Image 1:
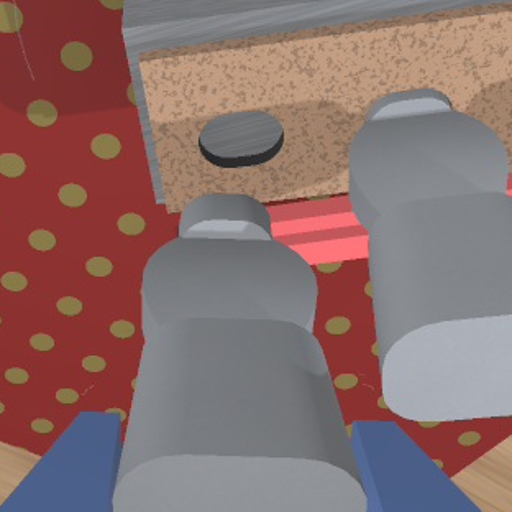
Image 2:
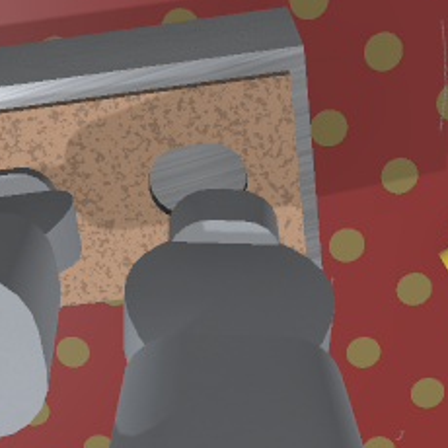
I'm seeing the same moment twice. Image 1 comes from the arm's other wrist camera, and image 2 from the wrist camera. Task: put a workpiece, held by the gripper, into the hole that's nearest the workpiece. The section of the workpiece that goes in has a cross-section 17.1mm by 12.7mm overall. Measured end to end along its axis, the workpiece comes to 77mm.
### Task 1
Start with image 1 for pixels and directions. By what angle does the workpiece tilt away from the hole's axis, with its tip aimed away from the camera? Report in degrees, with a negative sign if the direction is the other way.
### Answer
+10
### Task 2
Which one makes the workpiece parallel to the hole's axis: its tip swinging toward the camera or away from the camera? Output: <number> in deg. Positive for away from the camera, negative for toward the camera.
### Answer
-10
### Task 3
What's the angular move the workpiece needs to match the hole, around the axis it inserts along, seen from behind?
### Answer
10 degrees counterclockwise
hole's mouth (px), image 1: [241, 139]
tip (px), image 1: [224, 222]
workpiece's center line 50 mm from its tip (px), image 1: [231, 387]
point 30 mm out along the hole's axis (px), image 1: [248, 231]
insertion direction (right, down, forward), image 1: [0.01, -0.72, 0.70]
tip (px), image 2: [222, 224]
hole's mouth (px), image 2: [197, 181]
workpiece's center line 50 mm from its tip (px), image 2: [231, 417]
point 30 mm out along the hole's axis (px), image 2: [195, 234]
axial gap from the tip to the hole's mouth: 0.0264 m
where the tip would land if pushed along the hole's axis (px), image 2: [222, 178]
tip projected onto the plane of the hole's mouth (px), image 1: [220, 142]
